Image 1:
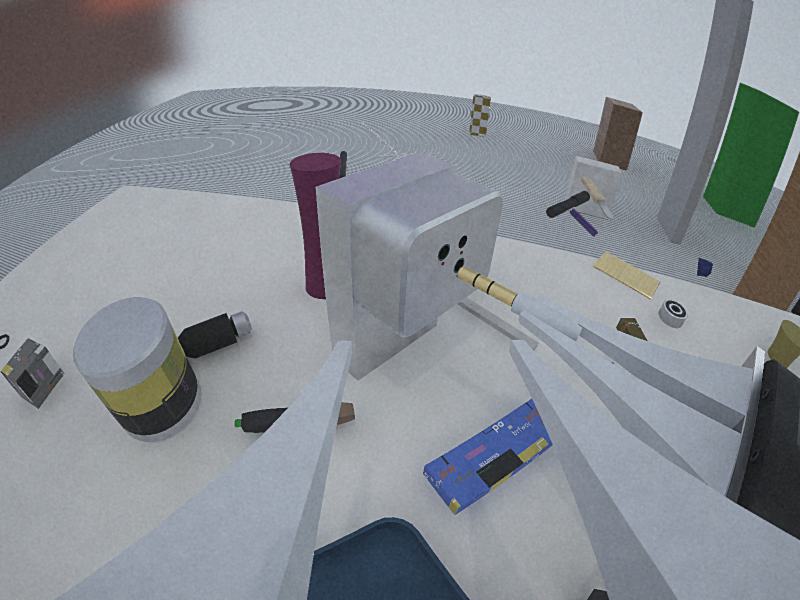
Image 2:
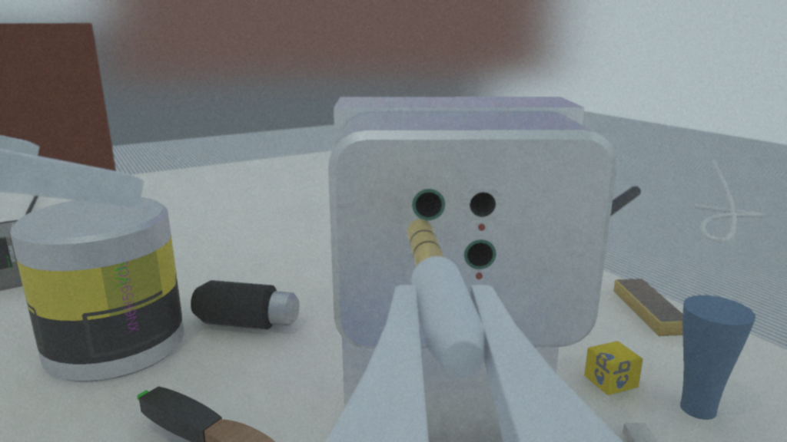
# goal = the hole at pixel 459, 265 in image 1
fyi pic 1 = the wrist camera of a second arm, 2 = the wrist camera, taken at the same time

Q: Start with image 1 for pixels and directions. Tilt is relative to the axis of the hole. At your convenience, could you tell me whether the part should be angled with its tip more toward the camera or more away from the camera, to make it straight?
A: Away

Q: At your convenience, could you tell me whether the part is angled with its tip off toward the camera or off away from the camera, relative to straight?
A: Toward

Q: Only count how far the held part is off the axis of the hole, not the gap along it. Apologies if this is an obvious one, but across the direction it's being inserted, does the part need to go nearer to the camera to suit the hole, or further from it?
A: further

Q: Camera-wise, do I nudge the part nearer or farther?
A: farther
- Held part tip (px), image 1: (460,271)
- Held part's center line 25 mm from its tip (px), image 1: (507,296)
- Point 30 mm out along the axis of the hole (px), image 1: (506,293)
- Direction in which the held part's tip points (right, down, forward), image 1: [-0.74, -0.45, 0.50]
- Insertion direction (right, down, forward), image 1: [-0.70, -0.49, 0.52]
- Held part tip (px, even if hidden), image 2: (419,230)
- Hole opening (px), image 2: (480,254)
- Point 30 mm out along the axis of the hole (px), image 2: (500,305)
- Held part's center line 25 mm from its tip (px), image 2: (432,269)
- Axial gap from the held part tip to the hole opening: 12.7 mm
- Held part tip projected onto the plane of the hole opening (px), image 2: (416,213)
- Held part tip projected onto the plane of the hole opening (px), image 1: (439,259)
